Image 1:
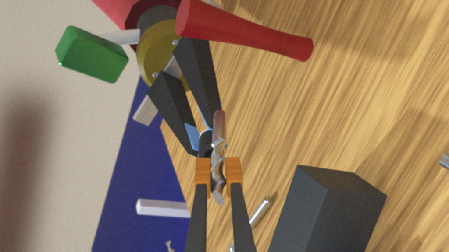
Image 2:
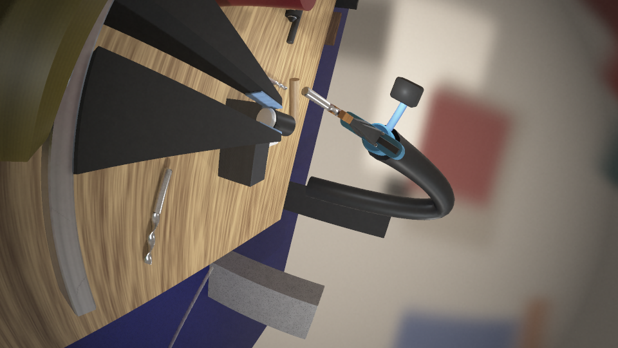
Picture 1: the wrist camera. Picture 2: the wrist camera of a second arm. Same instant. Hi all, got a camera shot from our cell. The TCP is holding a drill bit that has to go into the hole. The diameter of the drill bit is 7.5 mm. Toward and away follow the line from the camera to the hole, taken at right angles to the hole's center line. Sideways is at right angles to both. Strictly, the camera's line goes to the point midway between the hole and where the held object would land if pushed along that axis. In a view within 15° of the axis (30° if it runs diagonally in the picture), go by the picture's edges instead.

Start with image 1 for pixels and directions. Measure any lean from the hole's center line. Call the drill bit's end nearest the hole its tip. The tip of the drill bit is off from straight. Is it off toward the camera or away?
toward
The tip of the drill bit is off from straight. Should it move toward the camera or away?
away
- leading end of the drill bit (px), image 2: [304, 90]
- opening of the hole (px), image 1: [211, 155]
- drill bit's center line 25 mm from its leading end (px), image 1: [219, 134]
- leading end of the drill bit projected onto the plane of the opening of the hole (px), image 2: [300, 88]
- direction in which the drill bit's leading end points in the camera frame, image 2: [-0.51, -0.04, -0.86]
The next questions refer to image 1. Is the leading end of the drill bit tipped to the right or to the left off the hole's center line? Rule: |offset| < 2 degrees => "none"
none
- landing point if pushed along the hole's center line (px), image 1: [219, 111]
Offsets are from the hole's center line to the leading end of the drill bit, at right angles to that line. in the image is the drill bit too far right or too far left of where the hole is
too far right
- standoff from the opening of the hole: 5.8 mm
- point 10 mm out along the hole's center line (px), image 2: [294, 128]
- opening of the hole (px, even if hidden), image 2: [287, 125]
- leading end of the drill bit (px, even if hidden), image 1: [220, 115]
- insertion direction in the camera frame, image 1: [-0.03, -0.39, 0.92]
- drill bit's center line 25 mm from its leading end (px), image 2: [320, 101]
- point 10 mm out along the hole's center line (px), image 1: [211, 163]
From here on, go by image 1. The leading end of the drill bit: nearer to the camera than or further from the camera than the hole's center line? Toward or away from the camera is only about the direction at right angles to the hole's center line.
nearer
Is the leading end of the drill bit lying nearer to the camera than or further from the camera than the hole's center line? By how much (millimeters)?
28.6 mm nearer
